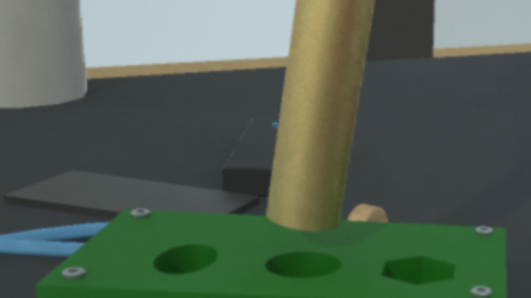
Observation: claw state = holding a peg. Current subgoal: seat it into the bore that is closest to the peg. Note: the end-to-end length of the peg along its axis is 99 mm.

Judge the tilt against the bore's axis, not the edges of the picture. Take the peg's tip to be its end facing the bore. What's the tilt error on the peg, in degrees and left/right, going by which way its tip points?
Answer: 8° left
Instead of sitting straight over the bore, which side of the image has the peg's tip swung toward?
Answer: Left
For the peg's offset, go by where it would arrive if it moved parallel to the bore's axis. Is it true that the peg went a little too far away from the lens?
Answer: Yes
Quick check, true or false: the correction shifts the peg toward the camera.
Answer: True
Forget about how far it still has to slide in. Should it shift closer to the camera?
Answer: Yes
